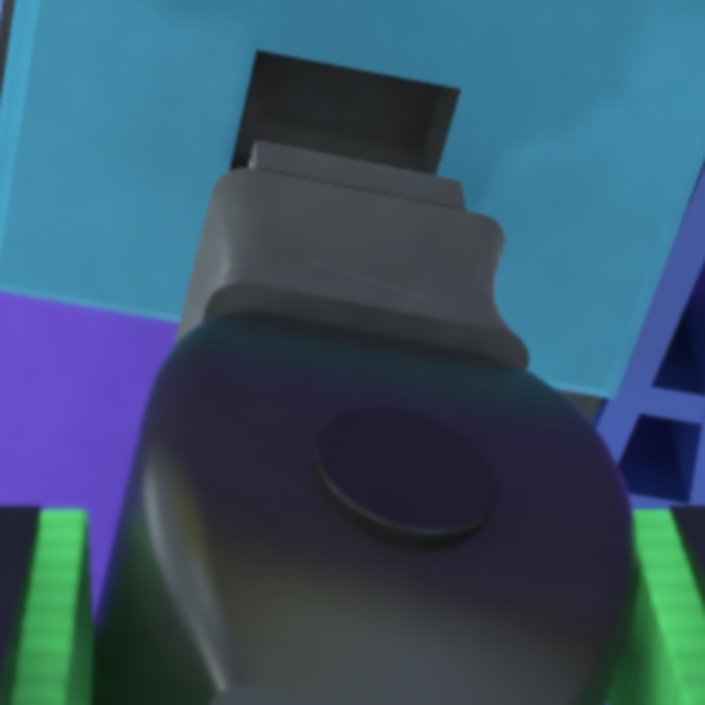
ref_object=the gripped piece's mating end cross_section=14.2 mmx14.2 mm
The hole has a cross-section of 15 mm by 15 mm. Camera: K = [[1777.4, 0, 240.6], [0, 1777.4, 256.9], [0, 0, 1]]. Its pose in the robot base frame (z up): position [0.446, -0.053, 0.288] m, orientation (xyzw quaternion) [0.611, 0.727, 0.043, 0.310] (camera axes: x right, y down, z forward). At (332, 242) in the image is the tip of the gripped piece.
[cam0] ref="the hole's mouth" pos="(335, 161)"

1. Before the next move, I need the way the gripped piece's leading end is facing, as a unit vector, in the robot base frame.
[-0.04, -0.39, -0.92]
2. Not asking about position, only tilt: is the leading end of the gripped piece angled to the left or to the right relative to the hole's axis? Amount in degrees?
right, 0.7 degrees
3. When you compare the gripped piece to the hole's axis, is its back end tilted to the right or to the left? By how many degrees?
left, 0.7 degrees
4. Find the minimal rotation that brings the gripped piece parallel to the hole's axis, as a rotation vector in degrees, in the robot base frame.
[0, -2, 1]
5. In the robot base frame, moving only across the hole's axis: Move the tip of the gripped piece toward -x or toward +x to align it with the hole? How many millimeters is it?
-x, 2 mm
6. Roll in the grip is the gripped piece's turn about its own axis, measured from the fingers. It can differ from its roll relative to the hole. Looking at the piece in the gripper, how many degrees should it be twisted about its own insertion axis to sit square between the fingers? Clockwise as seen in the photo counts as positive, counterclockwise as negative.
-12.4°
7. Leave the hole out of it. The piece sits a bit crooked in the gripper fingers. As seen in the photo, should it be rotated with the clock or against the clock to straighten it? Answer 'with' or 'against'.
against
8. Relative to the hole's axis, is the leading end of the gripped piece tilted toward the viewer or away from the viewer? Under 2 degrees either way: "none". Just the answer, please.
toward
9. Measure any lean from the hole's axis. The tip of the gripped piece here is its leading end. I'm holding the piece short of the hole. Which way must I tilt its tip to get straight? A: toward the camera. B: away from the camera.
B
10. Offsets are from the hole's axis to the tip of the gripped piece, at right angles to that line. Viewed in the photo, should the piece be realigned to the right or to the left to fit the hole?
Right
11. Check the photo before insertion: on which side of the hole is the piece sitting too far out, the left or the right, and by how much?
The left, 1 mm
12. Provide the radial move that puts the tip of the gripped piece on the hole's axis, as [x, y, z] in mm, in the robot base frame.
[-1.9, 0.3, -0.1]
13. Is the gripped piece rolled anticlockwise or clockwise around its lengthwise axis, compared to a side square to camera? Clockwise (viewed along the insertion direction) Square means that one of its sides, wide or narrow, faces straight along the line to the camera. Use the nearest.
clockwise
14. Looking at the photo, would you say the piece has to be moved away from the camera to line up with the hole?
No
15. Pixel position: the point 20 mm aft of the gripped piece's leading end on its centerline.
(342, 420)
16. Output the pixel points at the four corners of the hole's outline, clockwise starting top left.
(256, 49), (461, 88), (409, 265), (215, 230)
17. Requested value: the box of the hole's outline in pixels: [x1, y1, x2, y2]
[215, 49, 461, 265]
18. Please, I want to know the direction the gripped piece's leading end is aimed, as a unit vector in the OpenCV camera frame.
[0.01, -0.54, 0.84]
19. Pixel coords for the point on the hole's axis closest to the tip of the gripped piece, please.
(340, 219)
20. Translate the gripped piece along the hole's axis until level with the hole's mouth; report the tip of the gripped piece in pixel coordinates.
(328, 183)
